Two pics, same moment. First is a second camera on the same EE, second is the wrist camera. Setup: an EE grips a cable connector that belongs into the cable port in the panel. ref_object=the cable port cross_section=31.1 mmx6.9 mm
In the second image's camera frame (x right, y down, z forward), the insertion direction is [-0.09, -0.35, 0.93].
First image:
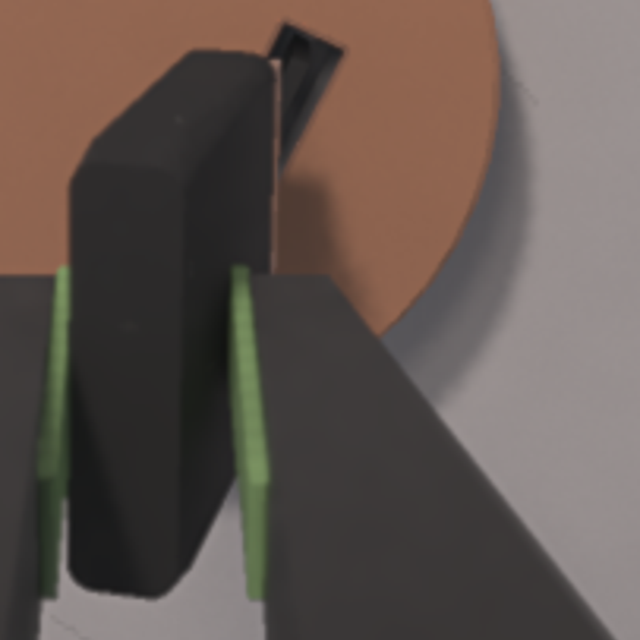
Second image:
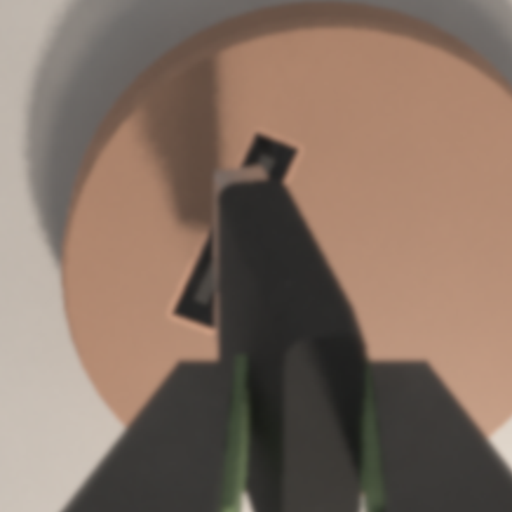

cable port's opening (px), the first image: (248, 164)
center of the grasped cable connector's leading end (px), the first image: (243, 211)
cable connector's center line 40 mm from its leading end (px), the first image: (142, 357)
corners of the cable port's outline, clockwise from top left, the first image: (284, 21), (345, 50), (215, 302), (155, 274)
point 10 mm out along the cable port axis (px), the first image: (244, 199)
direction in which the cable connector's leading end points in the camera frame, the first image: [0.24, -0.19, 0.95]
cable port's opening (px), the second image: (234, 233)
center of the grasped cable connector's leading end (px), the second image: (237, 270)
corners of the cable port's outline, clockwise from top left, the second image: (256, 130), (300, 148), (213, 330), (170, 314)
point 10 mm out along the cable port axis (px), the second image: (237, 261)
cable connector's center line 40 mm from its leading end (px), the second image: (309, 441)
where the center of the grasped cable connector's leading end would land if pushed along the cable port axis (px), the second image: (233, 232)
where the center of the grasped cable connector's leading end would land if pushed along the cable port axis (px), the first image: (249, 165)

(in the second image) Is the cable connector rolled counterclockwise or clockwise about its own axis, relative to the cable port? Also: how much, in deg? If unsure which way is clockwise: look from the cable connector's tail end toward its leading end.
counterclockwise, 25 degrees

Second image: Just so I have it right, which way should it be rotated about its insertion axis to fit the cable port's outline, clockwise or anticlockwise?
Clockwise

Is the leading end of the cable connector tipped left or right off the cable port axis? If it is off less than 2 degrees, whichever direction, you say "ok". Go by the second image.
left

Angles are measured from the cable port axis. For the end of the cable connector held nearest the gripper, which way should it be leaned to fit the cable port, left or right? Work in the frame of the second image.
left

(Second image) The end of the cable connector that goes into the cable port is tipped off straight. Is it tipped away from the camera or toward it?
toward

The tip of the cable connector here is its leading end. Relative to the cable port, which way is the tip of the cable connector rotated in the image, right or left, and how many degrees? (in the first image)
Right, 9 degrees
